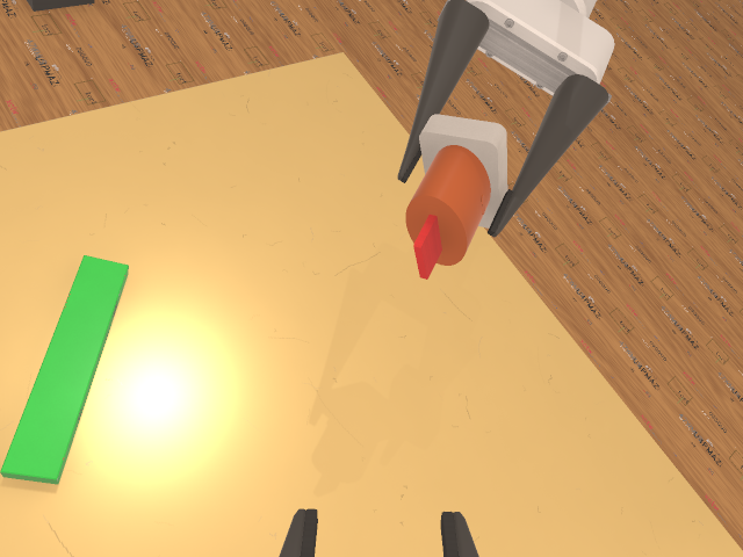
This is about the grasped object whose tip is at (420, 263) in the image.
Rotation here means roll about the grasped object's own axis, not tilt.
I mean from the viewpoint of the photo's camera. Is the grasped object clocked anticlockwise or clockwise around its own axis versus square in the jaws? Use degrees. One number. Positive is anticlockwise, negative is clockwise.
30
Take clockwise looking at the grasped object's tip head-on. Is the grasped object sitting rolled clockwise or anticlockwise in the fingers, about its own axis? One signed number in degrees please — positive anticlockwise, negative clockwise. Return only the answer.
30
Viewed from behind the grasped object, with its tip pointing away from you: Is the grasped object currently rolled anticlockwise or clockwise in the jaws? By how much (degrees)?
30 degrees clockwise
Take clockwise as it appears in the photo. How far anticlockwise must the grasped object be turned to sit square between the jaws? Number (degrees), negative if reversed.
-30
